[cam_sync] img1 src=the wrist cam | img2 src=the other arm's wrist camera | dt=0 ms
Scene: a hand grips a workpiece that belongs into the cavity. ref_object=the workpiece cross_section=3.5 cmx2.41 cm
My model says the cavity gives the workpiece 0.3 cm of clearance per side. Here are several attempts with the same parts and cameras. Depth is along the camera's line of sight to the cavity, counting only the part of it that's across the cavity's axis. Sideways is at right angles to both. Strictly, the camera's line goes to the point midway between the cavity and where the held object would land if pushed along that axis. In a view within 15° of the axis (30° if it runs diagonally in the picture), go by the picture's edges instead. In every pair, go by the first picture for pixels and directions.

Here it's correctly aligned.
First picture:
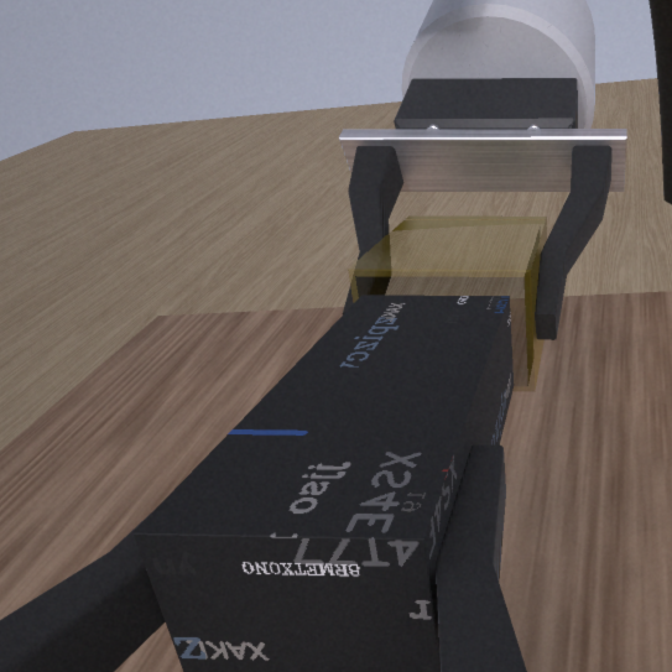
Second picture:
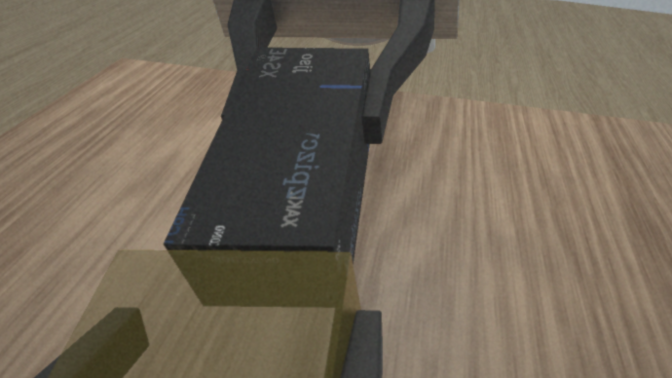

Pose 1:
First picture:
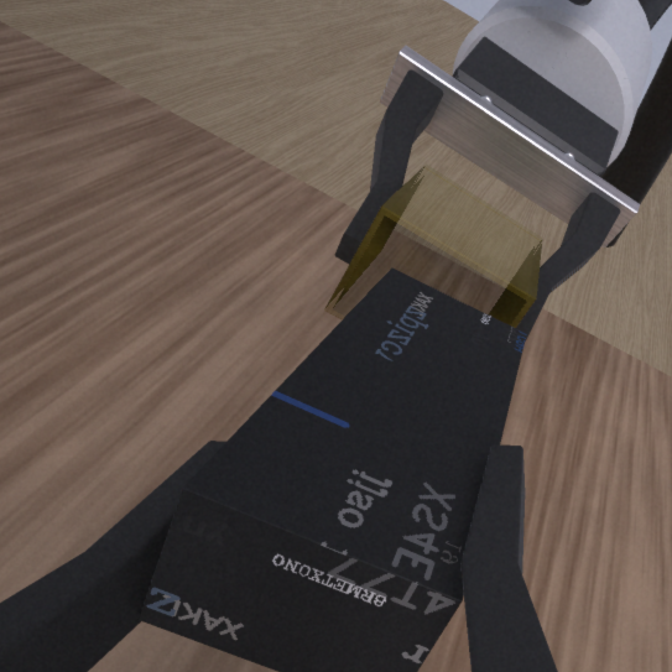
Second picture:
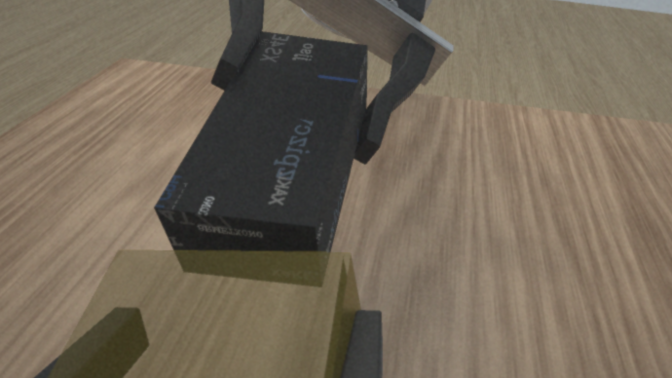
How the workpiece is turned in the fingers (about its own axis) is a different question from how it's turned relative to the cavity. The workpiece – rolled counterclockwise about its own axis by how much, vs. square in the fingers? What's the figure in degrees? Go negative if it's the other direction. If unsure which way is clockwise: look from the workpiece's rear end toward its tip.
-28

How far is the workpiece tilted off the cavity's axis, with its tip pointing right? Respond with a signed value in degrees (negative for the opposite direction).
3

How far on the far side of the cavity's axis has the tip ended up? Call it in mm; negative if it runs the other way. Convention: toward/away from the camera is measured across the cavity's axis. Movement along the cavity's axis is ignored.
1
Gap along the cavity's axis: 13 mm

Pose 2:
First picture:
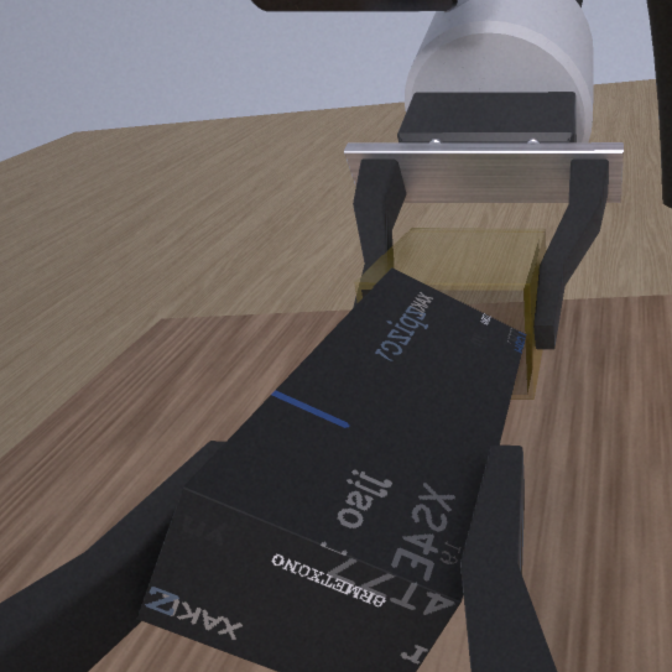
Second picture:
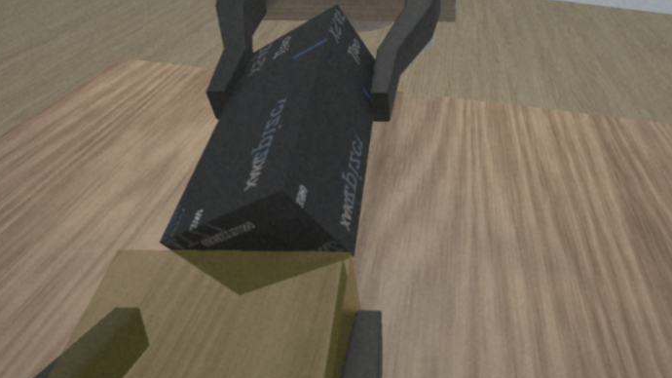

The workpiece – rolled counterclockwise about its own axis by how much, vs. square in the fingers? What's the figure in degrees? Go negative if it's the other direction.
-29

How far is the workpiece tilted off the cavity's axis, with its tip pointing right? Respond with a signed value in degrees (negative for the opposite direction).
0

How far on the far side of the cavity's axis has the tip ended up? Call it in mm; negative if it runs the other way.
-5
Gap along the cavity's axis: 9 mm

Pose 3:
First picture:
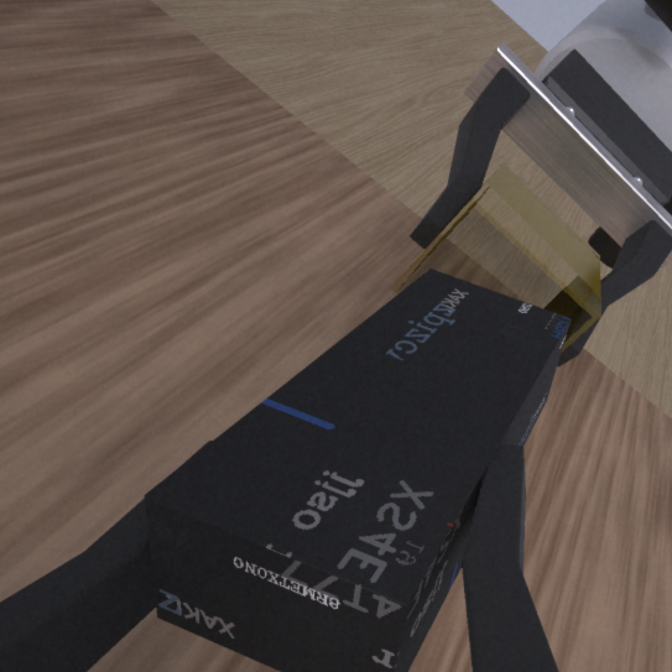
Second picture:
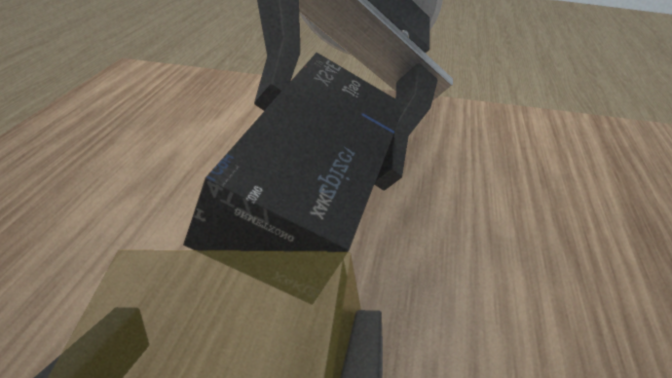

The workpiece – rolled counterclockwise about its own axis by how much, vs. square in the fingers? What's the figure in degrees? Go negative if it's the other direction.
-16

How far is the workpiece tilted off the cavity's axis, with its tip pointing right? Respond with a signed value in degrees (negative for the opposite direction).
10

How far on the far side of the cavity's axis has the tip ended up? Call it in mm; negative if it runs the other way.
2
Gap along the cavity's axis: 15 mm

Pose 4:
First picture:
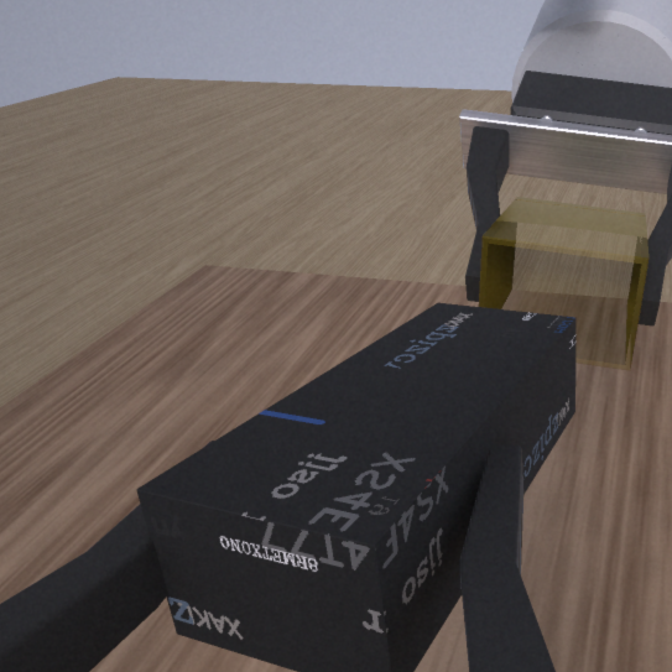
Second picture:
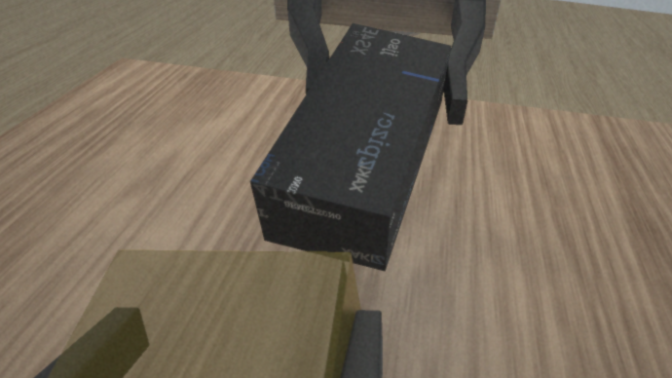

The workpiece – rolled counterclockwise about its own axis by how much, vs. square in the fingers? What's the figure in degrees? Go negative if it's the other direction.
0

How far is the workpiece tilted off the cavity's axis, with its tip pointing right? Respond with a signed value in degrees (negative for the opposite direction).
12

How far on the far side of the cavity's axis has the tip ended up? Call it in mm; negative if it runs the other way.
7
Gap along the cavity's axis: 24 mm

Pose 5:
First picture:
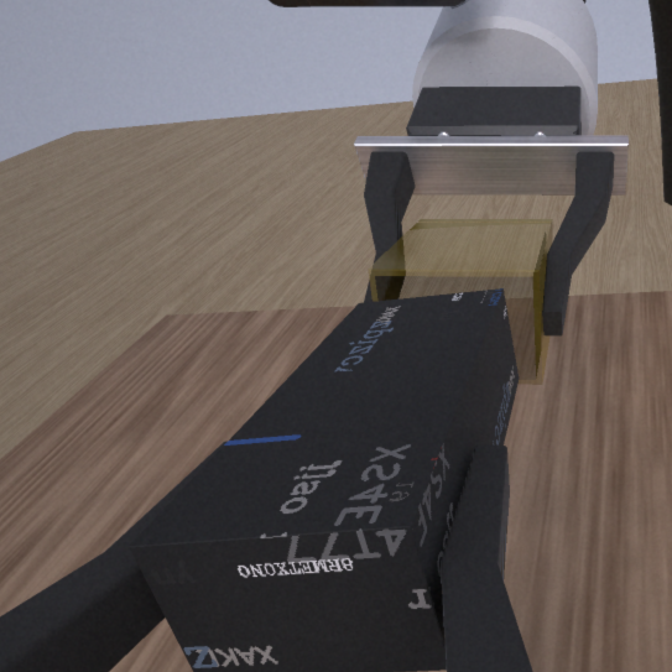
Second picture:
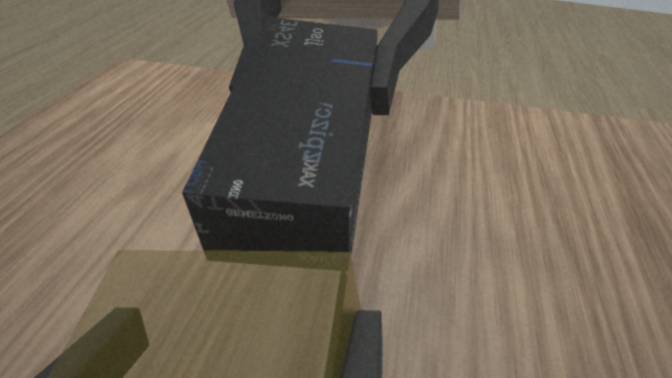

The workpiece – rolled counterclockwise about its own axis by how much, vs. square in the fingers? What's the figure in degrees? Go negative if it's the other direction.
7

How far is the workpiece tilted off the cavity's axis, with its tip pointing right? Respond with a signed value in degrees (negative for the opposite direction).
0

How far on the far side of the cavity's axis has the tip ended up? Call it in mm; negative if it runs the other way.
-2
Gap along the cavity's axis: 14 mm
